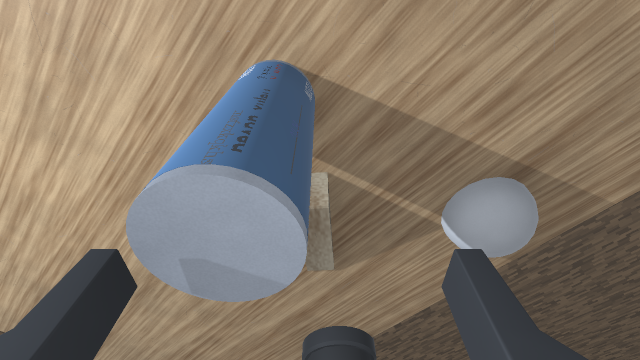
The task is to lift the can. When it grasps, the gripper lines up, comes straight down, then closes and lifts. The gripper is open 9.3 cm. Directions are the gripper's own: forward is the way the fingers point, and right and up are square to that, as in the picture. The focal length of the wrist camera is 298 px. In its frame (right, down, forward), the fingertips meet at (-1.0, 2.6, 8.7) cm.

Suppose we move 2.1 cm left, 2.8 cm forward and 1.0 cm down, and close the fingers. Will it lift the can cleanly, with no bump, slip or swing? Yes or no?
Yes
